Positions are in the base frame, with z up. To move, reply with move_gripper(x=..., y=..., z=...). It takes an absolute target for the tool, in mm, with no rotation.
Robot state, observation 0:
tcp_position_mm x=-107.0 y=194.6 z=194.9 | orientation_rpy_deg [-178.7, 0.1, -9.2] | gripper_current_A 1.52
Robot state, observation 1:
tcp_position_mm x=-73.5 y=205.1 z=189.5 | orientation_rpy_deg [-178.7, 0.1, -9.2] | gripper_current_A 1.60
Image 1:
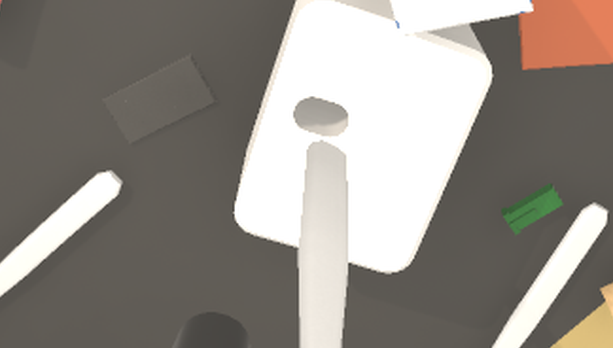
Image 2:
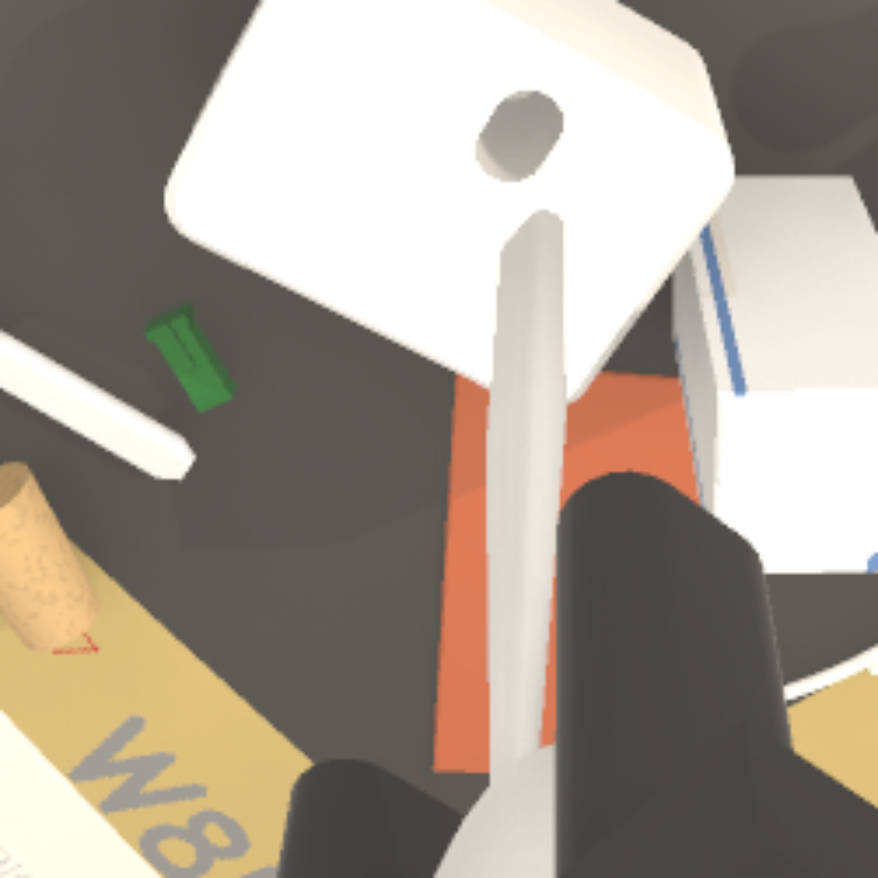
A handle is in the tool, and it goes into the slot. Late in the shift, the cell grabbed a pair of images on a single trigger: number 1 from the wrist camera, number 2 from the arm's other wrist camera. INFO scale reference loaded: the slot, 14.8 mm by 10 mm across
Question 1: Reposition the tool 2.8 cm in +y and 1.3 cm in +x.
move_gripper(x=-60.5, y=233.1, z=189.5)
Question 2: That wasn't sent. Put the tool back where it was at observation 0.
move_gripper(x=-107.0, y=194.6, z=194.9)
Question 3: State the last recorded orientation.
[-178.7, 0.1, -9.2]
